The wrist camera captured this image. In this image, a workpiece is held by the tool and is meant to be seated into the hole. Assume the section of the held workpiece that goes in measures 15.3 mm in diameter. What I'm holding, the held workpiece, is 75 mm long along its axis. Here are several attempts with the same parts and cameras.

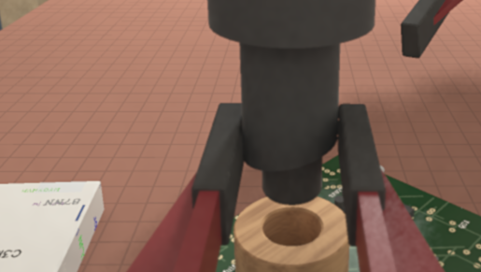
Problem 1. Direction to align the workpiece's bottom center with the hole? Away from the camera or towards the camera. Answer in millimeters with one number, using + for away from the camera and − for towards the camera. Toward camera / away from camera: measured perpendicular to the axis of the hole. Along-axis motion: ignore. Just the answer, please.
0.0
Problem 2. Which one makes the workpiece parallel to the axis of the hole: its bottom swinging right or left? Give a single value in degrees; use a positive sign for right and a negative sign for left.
0.0
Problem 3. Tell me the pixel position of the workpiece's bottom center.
[292, 188]

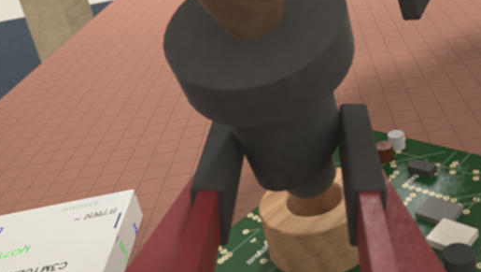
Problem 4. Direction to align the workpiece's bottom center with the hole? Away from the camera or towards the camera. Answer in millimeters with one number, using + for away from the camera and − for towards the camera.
-0.1
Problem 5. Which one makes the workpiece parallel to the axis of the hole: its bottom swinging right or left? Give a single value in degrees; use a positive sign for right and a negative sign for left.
-4.5
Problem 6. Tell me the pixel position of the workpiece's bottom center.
[308, 174]

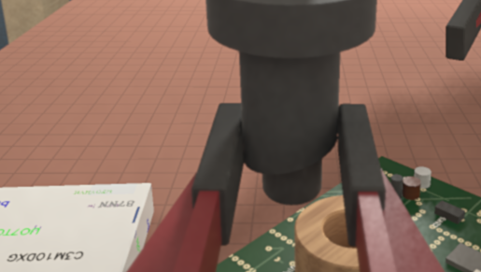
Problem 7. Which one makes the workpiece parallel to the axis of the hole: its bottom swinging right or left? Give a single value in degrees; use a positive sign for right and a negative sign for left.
0.2
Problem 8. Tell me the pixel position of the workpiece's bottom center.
[292, 187]

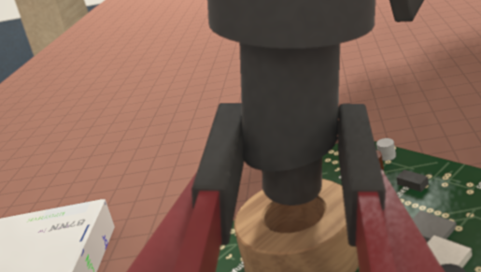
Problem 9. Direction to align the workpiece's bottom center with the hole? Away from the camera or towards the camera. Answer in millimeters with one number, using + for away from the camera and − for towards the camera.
-4.9
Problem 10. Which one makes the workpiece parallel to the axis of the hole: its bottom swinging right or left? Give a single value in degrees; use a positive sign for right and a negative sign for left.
10.2
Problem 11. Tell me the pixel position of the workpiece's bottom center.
[292, 188]

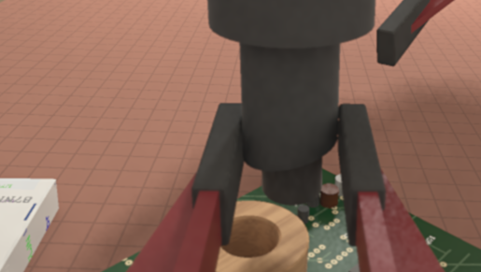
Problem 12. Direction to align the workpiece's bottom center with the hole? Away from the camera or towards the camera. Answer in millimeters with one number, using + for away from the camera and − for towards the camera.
-5.8
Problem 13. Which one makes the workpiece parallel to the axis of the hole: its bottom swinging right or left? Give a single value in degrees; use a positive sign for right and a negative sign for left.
-2.9
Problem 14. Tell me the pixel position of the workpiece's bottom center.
[292, 188]
